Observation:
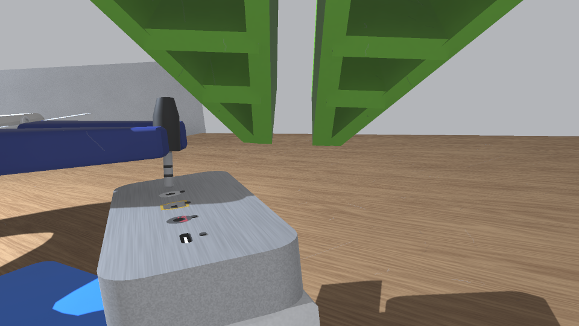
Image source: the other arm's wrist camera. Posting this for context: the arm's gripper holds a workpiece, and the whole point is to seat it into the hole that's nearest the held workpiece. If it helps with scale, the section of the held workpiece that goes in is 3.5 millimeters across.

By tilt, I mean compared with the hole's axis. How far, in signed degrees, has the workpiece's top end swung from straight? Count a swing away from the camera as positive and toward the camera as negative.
+8°
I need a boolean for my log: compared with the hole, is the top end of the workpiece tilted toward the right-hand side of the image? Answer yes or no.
yes
